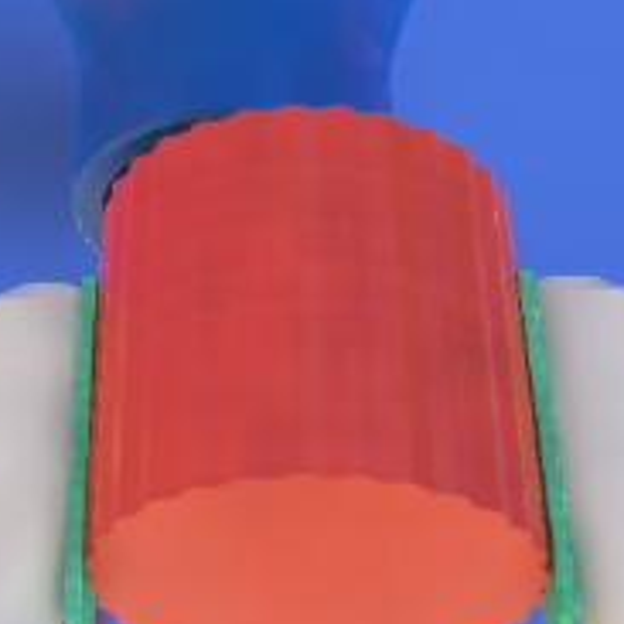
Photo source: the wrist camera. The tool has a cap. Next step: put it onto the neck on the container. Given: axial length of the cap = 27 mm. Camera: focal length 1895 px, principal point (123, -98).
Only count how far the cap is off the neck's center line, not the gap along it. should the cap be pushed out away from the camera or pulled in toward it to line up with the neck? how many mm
pushed out away from the camera, 3 mm
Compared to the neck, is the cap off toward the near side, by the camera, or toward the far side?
Toward the near side, 3 mm.
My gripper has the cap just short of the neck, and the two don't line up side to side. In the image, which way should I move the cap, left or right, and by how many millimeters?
Left, 5 mm
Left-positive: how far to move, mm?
5 mm
